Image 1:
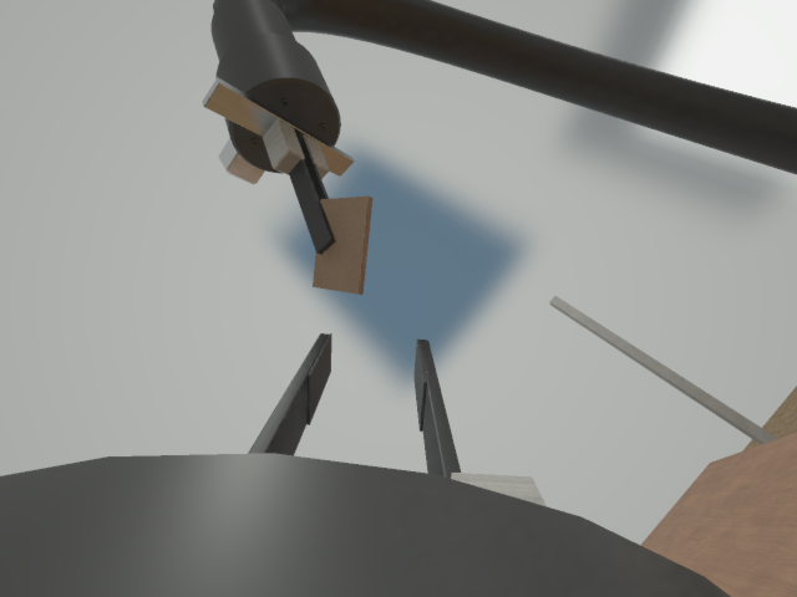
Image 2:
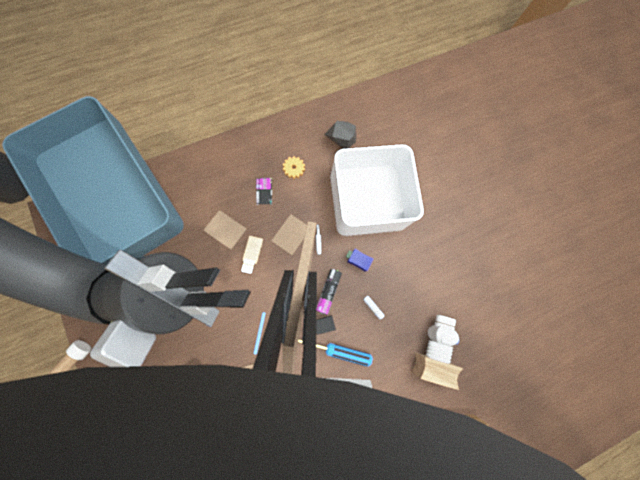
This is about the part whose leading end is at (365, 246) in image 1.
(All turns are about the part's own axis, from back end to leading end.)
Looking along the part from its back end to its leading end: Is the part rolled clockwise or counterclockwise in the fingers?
Clockwise
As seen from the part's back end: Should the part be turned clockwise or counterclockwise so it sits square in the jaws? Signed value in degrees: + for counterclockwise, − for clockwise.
5
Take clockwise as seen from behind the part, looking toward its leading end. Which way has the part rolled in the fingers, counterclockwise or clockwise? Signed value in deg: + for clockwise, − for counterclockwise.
5
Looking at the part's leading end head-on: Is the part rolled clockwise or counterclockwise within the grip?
Counterclockwise
